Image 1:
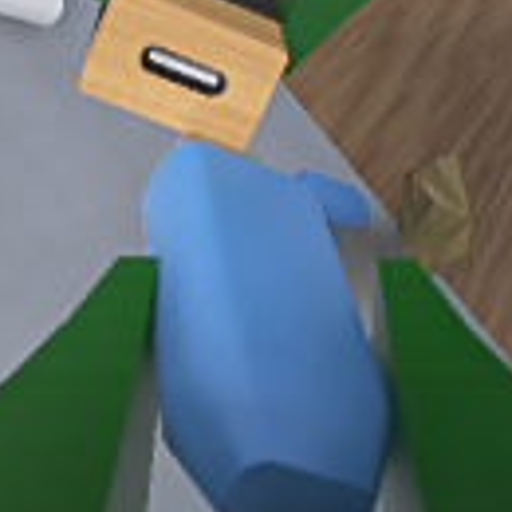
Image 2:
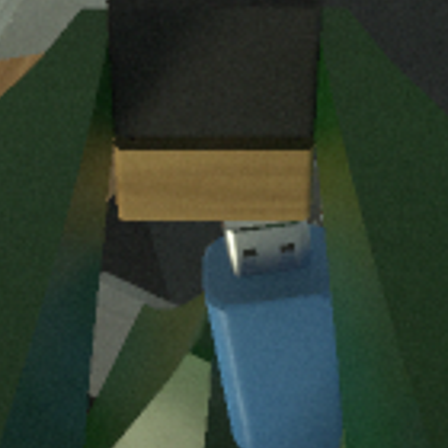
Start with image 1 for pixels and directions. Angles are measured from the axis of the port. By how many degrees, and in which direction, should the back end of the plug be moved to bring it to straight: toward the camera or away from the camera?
5°, toward the camera
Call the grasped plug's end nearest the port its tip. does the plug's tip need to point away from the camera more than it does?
yes
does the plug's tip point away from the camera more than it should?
no
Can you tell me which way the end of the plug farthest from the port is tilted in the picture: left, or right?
Right
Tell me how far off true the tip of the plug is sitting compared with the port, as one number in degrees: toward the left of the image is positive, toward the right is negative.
5°
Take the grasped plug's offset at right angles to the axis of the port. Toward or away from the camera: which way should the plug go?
Toward the camera
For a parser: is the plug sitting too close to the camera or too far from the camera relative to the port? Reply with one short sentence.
It is too far from the camera.
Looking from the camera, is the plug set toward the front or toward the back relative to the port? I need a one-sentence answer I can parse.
It is set toward the back.
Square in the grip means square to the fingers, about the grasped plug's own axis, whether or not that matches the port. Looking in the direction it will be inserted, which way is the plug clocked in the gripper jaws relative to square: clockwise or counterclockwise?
Clockwise
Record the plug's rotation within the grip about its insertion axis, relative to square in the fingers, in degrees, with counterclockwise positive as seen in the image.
-27°
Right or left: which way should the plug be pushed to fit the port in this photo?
It should be pushed to the left.
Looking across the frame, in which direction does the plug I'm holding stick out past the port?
To the right.
